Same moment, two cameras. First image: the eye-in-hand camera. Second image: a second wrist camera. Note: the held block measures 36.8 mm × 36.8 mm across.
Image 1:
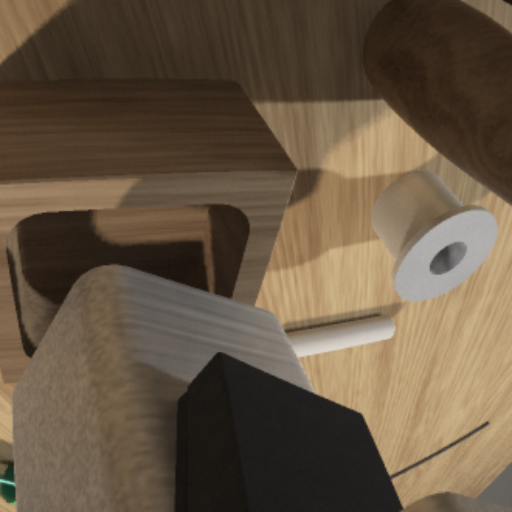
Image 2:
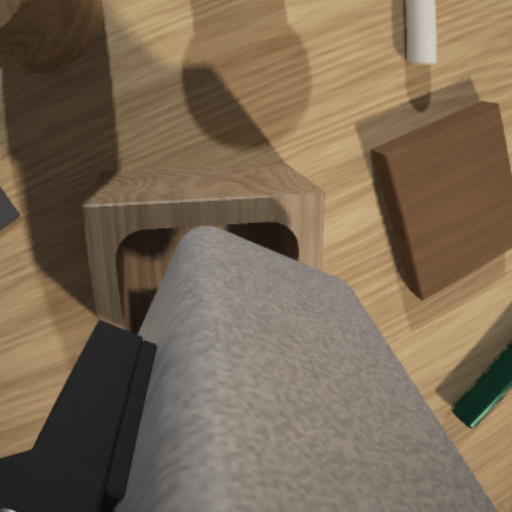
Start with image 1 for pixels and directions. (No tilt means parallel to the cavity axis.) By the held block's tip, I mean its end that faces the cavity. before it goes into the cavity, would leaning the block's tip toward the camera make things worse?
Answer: no

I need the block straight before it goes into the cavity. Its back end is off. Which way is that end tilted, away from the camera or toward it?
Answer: Toward the camera.

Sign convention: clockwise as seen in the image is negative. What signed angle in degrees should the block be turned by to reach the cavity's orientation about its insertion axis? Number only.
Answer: 26

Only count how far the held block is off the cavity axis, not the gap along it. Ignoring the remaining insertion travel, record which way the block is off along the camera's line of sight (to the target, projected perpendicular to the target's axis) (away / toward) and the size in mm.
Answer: Away, 4.5 mm

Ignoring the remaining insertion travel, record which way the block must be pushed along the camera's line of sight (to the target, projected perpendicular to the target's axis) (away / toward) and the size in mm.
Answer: Toward, 4.5 mm
